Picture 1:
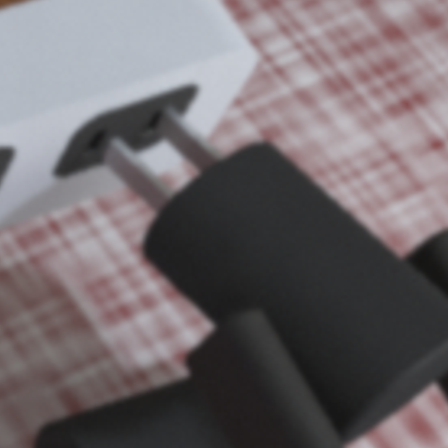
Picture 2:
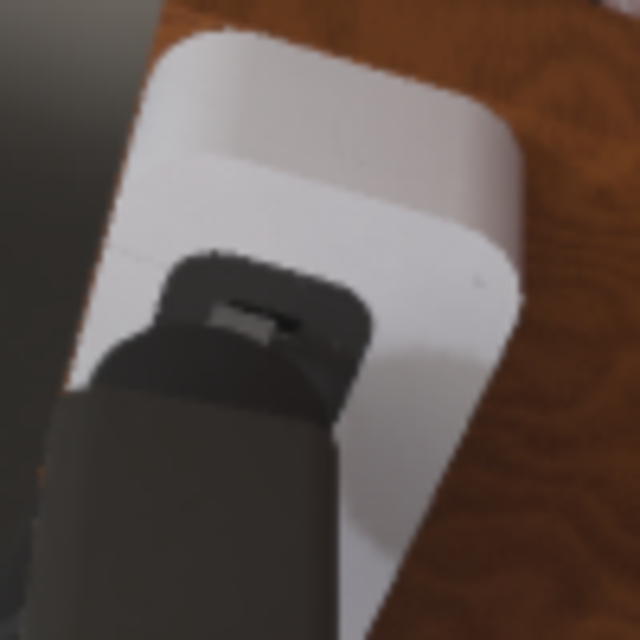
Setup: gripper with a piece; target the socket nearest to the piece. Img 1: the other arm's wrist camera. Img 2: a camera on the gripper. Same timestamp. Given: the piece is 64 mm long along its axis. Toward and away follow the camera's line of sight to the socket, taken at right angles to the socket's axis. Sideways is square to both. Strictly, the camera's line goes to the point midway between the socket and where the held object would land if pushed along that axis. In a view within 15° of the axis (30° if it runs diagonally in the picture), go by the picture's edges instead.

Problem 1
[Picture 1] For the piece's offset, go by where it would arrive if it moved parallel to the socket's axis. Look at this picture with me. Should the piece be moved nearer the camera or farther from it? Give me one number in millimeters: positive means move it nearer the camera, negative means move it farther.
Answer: -1 mm
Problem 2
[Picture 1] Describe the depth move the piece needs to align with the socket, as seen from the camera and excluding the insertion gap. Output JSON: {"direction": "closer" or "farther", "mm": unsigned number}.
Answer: {"direction": "farther", "mm": 1}
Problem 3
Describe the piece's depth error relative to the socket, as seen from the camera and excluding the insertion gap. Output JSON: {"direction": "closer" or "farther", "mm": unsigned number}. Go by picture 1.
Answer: {"direction": "closer", "mm": 1}
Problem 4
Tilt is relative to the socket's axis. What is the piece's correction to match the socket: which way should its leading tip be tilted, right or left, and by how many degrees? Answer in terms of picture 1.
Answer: Right, 12 degrees
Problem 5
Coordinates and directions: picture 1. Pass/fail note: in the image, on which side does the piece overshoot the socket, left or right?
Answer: Right
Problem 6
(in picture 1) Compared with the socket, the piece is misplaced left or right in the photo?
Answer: Right
